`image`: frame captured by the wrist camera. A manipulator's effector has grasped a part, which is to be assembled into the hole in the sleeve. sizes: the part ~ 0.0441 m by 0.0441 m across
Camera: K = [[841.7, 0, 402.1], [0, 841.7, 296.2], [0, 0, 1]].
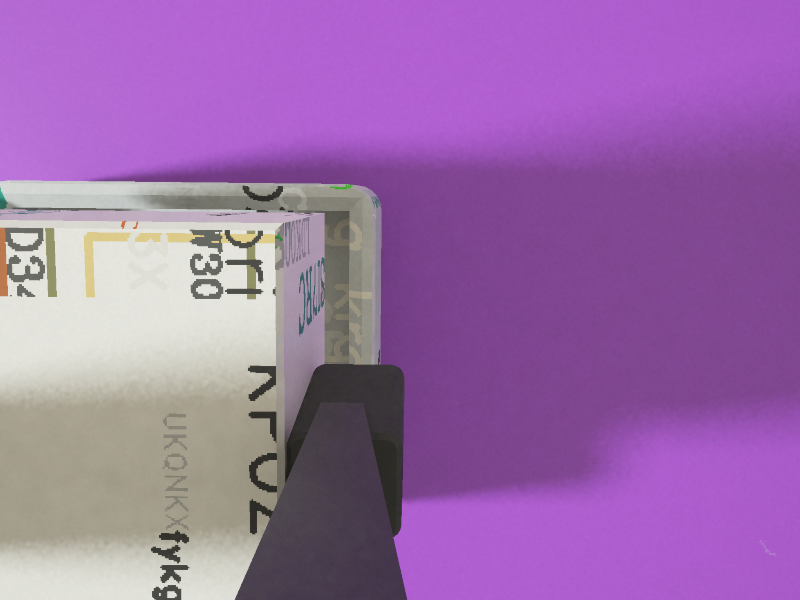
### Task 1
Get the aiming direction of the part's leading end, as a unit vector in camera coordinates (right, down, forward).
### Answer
[0.01, -0.12, 0.99]

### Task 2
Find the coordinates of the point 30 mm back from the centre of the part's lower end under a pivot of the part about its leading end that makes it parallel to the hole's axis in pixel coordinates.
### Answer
(76, 437)

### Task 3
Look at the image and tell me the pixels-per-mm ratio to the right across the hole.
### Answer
6.8

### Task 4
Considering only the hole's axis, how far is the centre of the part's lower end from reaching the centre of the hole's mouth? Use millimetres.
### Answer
8.5 mm

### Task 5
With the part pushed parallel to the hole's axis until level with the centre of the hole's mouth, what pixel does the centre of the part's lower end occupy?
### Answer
(180, 361)

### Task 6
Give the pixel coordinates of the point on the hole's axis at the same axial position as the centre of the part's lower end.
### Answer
(163, 391)

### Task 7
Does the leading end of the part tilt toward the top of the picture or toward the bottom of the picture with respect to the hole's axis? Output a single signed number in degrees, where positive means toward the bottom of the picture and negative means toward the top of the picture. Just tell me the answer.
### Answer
0

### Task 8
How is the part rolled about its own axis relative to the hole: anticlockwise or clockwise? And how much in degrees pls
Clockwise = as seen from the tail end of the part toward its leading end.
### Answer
0°

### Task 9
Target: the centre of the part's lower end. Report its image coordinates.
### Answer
(163, 373)

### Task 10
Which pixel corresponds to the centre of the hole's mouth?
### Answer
(180, 377)

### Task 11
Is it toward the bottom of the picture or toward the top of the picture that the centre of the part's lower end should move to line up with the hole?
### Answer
down

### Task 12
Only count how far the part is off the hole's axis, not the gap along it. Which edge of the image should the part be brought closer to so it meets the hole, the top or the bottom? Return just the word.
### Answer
bottom

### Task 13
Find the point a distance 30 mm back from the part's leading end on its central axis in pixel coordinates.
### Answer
(75, 437)
